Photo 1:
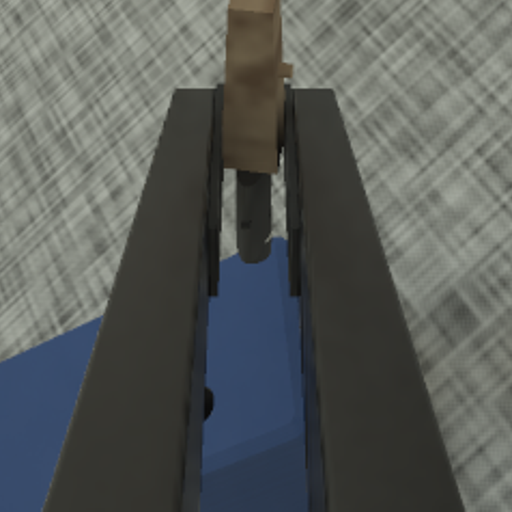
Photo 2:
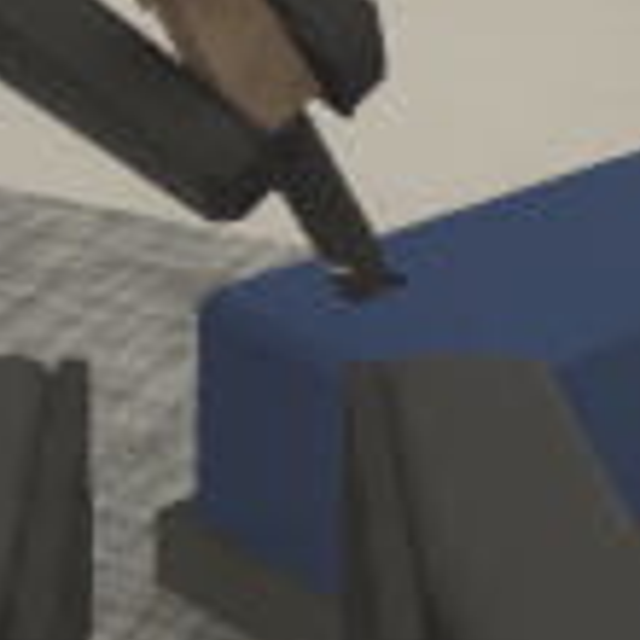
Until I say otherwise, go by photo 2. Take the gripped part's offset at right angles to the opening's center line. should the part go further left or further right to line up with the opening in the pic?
further right

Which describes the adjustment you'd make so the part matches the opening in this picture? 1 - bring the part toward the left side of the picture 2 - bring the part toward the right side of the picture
2

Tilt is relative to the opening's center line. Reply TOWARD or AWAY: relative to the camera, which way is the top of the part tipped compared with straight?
TOWARD

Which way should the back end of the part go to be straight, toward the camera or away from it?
Away from the camera, by 25°.

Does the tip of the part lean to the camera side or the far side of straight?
It leans to the far side, by 25°.

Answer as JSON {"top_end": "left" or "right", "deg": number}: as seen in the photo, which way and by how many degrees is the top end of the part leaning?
{"top_end": "left", "deg": 23}

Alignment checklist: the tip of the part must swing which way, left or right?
left

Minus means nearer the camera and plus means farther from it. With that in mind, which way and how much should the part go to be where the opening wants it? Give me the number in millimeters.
+20.6 mm

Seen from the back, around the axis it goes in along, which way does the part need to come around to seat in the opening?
Counterclockwise
